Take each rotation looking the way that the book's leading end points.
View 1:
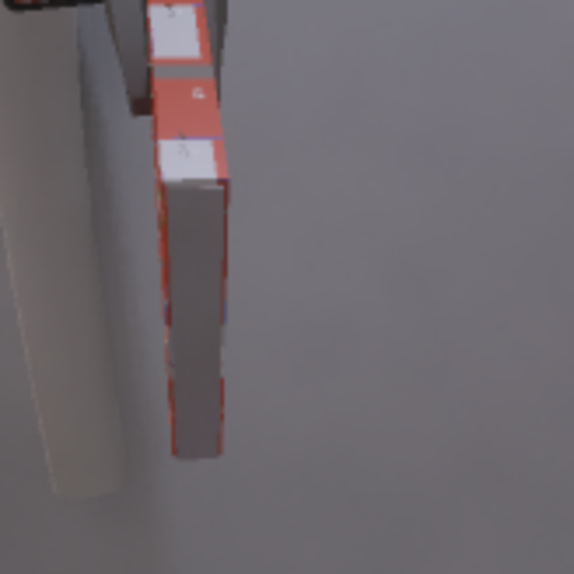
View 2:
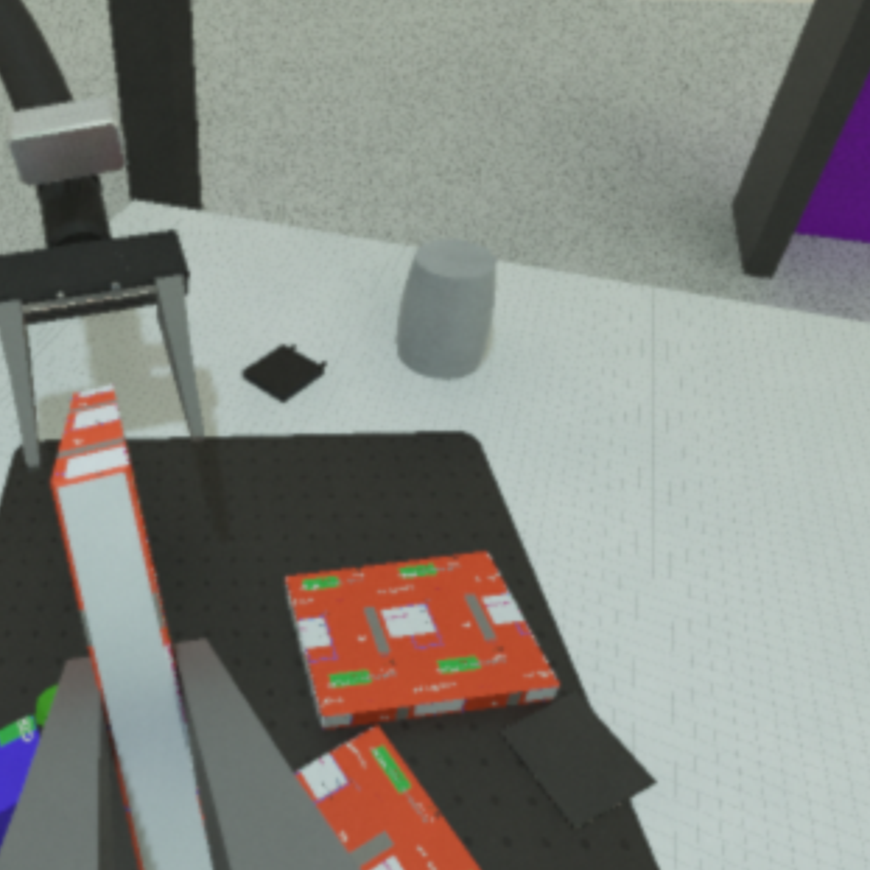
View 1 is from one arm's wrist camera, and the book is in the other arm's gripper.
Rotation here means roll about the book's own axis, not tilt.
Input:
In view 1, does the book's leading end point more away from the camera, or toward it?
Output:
Toward
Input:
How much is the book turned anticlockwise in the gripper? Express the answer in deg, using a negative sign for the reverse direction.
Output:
6
